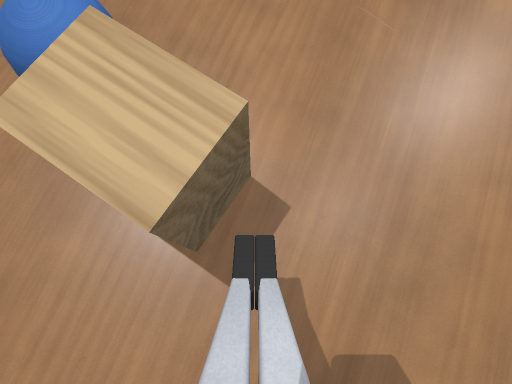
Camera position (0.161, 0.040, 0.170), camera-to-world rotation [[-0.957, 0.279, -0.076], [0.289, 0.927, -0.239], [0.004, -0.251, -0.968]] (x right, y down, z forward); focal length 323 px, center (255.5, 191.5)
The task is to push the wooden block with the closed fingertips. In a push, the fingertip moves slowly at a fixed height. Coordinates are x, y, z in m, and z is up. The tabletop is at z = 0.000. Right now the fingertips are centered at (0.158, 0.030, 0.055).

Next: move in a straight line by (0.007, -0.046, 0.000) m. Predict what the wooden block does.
It slides, and turns counterclockwise by about 20° (seen from above).

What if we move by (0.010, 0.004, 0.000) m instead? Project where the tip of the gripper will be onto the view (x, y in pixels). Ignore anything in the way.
(231, 265)

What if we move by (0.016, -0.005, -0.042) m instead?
(219, 251)

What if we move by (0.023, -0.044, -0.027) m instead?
(179, 172)

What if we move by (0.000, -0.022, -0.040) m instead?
(241, 208)
